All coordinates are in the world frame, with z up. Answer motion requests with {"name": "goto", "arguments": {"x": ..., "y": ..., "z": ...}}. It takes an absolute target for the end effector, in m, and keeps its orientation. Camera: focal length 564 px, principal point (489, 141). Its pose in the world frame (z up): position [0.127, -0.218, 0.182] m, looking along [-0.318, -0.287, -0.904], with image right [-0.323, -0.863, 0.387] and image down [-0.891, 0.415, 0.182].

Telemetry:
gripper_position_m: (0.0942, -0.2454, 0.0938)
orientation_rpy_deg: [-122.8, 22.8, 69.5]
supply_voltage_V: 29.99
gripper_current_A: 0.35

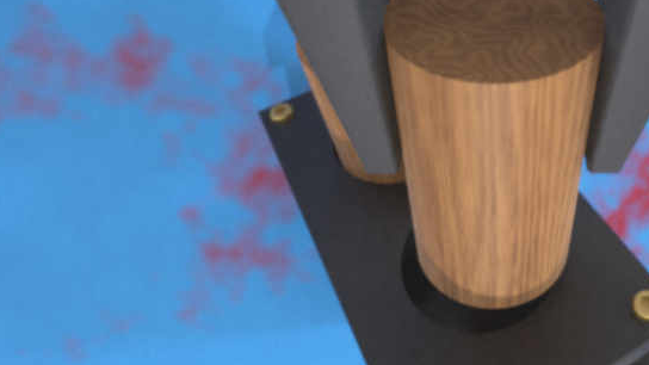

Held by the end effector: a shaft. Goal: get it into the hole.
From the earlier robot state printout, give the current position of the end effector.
(0.0942, -0.2454, 0.0938)

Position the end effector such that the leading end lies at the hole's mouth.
{"name": "goto", "arguments": {"x": 0.0914, "y": -0.2418, "z": 0.0921}}
